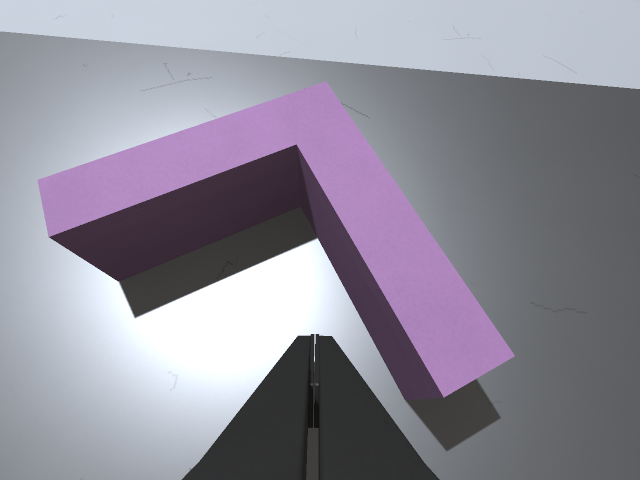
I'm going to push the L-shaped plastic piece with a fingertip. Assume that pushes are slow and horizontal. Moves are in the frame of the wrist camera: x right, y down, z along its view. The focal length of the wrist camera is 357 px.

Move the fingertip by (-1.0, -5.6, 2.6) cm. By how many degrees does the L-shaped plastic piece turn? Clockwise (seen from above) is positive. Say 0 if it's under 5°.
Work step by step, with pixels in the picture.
The push goes from (314, 351) to (284, 157).
In the picture, it goes mostly up.
The center of mass is at (289, 218). Projected to the push's height, it's at (290, 227).
The push's line passes through the center of mass.
Pushing up, through the center of mass, slides it with almost no turn.
Answer: 0
